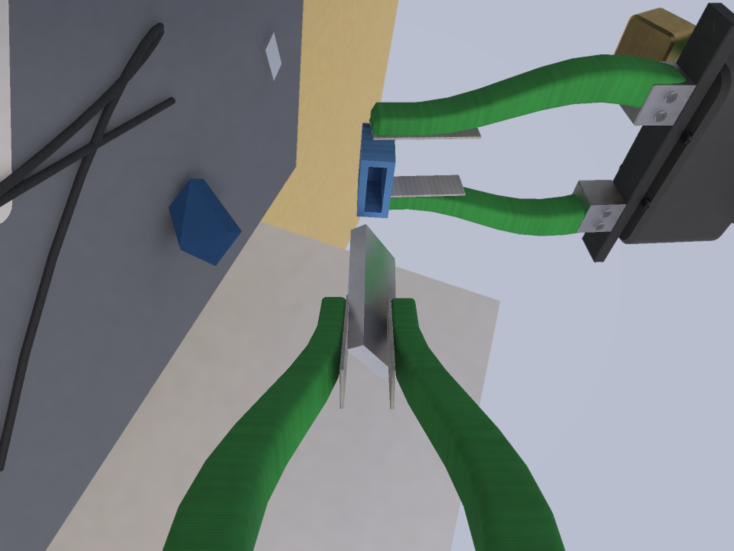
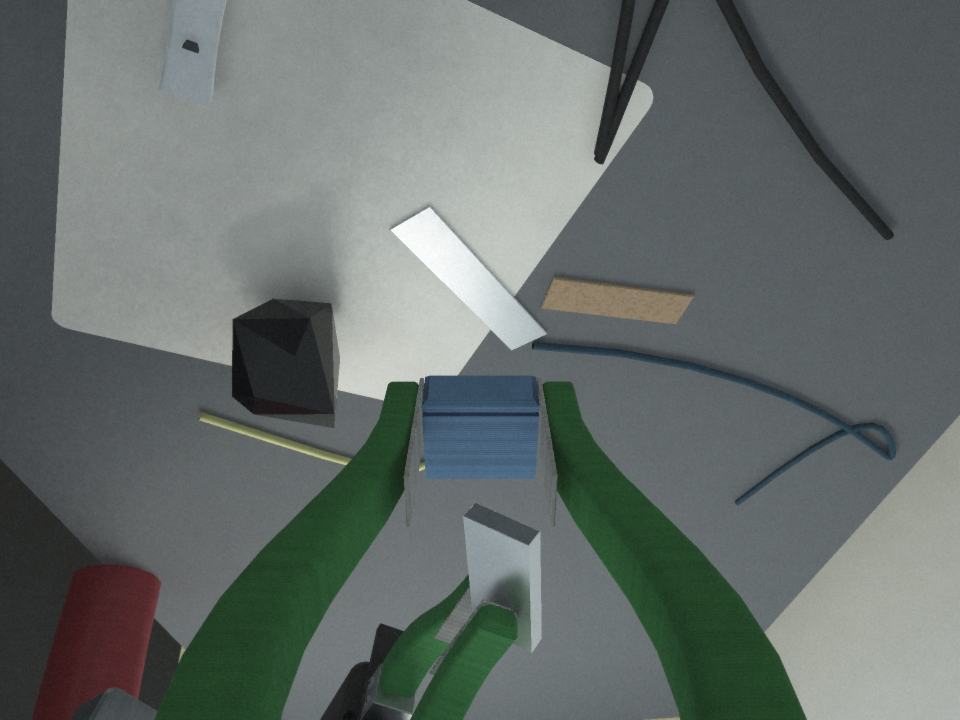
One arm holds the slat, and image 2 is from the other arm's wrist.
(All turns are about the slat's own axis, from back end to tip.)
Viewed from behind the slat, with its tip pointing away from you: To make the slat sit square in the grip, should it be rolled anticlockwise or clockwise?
Clockwise
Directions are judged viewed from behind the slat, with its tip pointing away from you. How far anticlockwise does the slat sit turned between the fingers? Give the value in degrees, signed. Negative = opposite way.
+30.1
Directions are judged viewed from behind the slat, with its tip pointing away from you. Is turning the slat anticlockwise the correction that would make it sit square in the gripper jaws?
No
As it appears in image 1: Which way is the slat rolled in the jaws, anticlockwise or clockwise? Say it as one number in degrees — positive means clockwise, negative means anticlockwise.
-30.1
